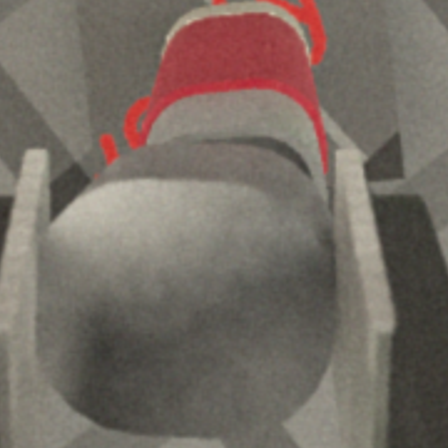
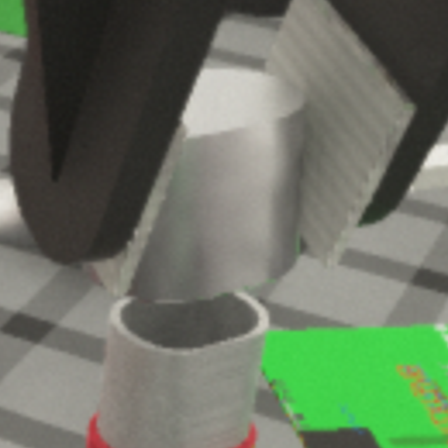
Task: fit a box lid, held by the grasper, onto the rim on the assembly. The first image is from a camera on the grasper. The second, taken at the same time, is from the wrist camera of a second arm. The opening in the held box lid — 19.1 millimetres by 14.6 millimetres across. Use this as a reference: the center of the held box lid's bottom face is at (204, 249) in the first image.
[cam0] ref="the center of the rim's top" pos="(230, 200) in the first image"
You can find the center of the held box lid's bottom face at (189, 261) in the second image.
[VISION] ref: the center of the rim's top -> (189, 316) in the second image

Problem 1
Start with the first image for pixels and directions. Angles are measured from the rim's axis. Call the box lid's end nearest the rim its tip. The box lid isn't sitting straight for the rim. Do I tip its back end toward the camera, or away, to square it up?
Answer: Away
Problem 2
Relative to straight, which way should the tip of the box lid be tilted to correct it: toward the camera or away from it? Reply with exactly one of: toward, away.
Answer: toward
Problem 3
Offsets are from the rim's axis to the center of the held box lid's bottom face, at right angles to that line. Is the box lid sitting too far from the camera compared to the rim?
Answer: Yes
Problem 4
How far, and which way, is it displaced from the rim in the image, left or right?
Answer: 2.0 mm left
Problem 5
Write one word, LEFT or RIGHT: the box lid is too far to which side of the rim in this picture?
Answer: LEFT
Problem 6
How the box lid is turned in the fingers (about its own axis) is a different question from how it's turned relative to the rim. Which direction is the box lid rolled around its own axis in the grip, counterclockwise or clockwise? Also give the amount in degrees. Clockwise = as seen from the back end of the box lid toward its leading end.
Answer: clockwise, 0.6°
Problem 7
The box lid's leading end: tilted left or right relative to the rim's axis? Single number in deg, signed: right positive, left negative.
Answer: 4.2
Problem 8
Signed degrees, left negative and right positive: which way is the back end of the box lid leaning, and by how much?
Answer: -4.2°
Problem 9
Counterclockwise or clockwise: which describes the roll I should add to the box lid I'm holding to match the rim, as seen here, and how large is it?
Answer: Counterclockwise, 6.5°.
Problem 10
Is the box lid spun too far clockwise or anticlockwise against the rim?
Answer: clockwise
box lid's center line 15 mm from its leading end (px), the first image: (183, 300)
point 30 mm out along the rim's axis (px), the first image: (225, 346)
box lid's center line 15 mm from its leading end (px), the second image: (191, 120)
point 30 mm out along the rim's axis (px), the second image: (229, 46)
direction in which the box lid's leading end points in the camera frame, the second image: [0.07, 0.88, 0.46]
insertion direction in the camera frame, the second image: [-0.04, 0.85, 0.53]
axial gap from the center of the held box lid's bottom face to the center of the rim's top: 7.9 mm
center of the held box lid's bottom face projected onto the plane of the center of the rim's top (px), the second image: (179, 327)
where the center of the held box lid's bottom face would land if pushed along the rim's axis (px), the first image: (207, 218)
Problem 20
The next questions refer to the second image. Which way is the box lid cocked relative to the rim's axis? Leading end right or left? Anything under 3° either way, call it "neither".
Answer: right
